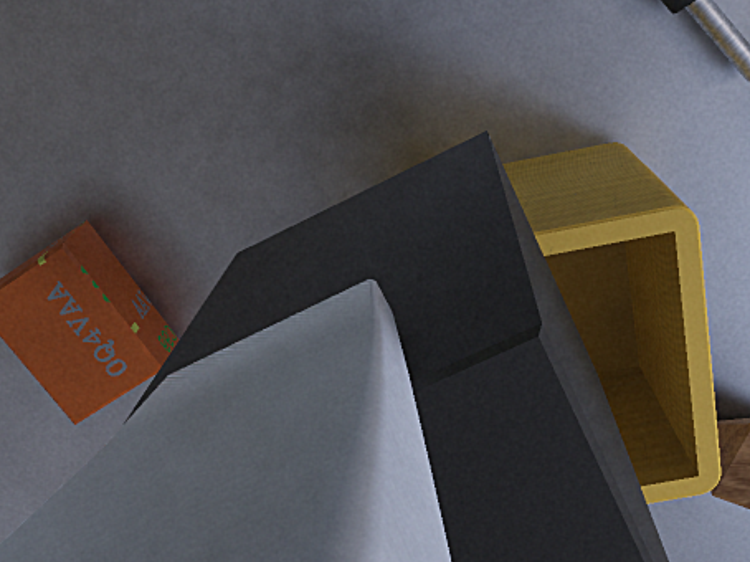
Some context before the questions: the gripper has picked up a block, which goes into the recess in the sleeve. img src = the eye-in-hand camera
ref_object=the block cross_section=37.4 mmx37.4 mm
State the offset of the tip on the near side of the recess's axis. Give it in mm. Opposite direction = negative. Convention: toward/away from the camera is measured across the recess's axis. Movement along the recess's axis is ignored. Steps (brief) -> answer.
Tip at (420, 313), recess at (555, 383)
Gap along the axis ≈ 2.2 mm
Pushed straight in, it lands at (420, 308)
Its miss has a component of 102.1 px to the near side
Scale that way ≈ 6.52 px/mm
Offset = 102.1 / 6.52 = 15.7 mm
=> 15.7
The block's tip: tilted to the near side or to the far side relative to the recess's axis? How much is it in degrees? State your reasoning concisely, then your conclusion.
If it were straight, the block would be seen about 19° from end-on
It's seen about 18° from end-on
Its tail end leans 19 - 18 = 1° to the near side, so its tip points to the far side
=> far side, 1 degree
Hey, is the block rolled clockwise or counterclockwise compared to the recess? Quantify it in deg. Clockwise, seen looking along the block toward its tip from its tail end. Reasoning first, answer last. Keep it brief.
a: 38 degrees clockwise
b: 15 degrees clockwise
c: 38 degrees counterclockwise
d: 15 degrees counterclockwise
Across its tip, its midline runs from (305, 366) to (540, 257)
Matched to the recess, that would run from (293, 336) to (550, 290)
So it's rolled about 15° counterclockwise
=> d
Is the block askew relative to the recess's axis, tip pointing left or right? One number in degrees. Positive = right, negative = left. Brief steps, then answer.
Tip at (420, 313)
30 mm back along its center line: (417, 393)
If it were straight, that would be at (425, 398)
The difference has a component of 6.4 px left
At about 8.75 px/mm, that's 6.4 / 8.75 = 0.7 mm
Its tail end leans asin(0.7 / 30) = 1° that way, so its tip points right
=> 1
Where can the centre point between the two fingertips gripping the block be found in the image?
(399, 547)
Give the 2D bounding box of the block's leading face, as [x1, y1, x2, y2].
[242, 135, 591, 470]
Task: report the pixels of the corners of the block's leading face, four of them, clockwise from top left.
(242, 253), (484, 135), (591, 370), (364, 470)
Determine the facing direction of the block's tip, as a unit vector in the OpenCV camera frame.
[0.01, -0.39, 0.92]
